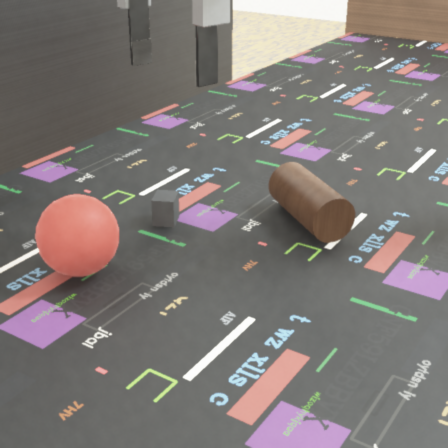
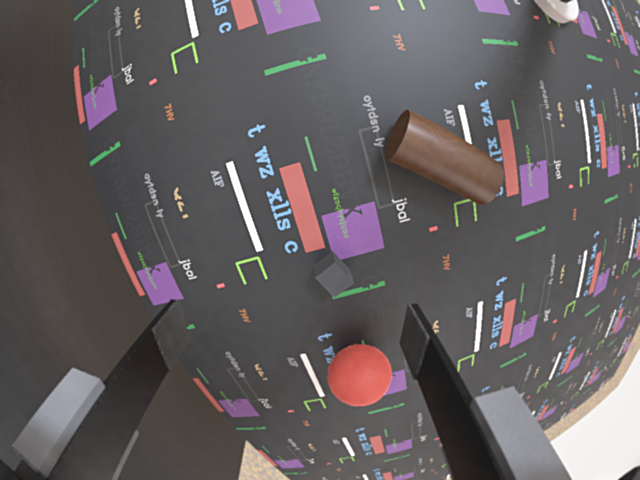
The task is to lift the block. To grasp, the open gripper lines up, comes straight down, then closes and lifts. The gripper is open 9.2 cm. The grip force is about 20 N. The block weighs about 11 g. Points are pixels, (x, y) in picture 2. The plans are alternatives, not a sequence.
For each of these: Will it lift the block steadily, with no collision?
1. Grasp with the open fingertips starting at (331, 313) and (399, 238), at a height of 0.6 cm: No
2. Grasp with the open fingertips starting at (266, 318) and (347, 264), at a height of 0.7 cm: Yes
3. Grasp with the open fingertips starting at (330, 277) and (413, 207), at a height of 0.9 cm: No
